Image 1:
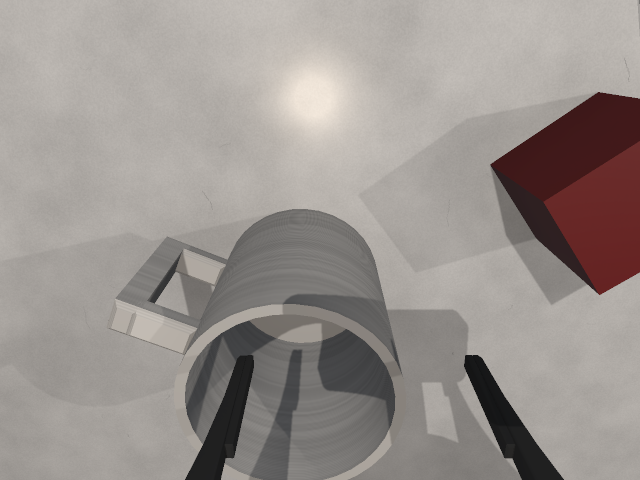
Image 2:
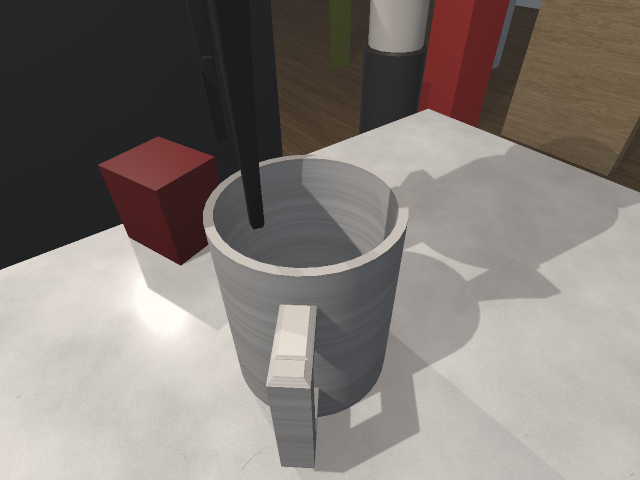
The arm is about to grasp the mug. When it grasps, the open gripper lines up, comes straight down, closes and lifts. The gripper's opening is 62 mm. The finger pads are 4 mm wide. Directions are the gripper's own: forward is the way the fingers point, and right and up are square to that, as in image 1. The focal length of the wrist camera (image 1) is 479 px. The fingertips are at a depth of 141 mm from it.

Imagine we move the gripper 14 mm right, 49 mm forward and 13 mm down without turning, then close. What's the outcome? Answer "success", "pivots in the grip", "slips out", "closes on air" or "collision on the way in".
success

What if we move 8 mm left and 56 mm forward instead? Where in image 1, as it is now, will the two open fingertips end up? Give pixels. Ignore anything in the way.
[253, 276] and [407, 276]

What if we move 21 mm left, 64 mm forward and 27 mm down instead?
[228, 323] and [369, 323]
